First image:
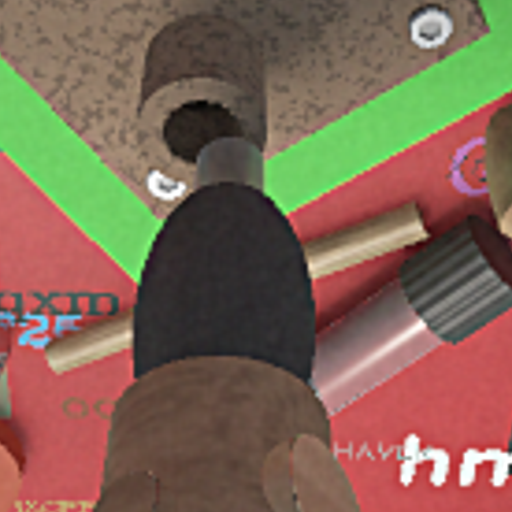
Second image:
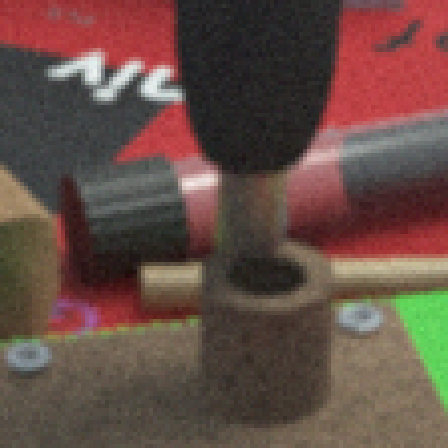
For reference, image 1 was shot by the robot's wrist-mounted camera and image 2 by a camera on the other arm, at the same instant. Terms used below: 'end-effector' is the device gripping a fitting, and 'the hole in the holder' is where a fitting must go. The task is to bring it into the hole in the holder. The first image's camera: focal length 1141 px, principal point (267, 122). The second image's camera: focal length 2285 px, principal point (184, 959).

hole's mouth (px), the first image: (201, 134)
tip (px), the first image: (230, 163)
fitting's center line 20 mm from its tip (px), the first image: (225, 287)
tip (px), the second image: (249, 242)
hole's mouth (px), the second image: (267, 274)
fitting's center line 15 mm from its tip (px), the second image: (254, 111)
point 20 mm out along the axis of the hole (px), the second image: (269, 98)
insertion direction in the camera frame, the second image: [0.01, 0.69, 0.72]
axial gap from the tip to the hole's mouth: 1.7 mm
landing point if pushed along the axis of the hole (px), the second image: (249, 256)
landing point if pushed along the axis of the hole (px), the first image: (230, 154)
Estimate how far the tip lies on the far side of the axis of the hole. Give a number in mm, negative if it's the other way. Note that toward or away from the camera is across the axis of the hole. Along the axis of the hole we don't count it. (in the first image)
2.7
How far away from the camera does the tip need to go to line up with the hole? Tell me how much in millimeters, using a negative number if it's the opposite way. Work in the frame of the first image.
-2.7
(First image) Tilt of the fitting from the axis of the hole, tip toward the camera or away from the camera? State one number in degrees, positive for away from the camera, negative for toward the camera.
-1
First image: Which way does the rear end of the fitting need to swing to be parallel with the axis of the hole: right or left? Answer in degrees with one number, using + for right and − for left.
1
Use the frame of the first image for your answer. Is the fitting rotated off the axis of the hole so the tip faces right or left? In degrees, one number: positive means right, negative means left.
1
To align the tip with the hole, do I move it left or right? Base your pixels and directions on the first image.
left
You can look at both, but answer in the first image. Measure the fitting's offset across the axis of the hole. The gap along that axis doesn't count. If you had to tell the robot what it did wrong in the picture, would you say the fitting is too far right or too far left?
I'd say it's too far right.
